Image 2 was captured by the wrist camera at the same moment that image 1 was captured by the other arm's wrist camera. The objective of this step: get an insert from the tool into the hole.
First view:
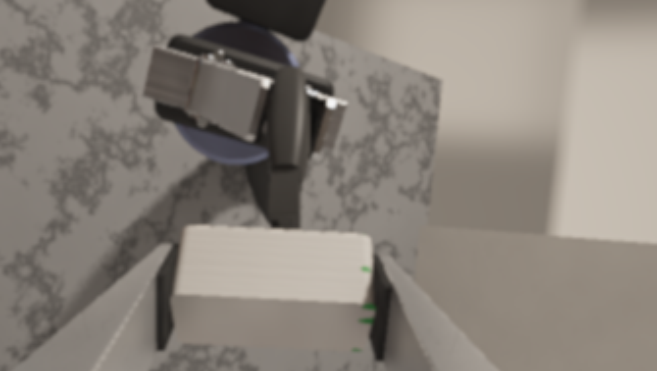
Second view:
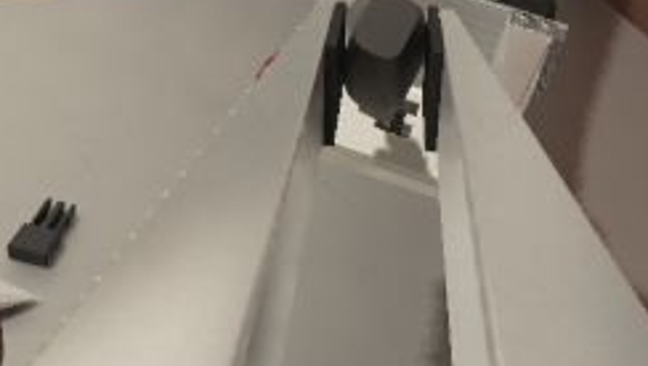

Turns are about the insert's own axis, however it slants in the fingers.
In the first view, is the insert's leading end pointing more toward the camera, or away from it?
toward
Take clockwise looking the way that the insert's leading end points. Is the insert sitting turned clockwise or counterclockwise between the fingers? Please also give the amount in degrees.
22.9° clockwise
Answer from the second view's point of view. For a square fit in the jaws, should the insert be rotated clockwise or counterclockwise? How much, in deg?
22.9° counterclockwise
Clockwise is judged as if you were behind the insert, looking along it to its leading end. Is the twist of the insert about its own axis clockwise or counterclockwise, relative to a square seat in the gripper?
clockwise
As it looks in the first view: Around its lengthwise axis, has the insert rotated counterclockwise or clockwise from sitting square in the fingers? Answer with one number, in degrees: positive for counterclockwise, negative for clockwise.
22.9
